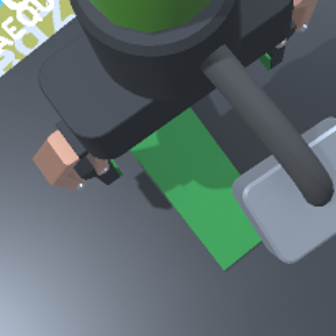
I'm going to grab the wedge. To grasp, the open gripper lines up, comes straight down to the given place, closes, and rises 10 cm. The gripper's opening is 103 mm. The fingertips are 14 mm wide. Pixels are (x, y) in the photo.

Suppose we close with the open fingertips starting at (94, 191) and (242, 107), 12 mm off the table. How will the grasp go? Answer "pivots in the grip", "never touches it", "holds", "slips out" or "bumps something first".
holds
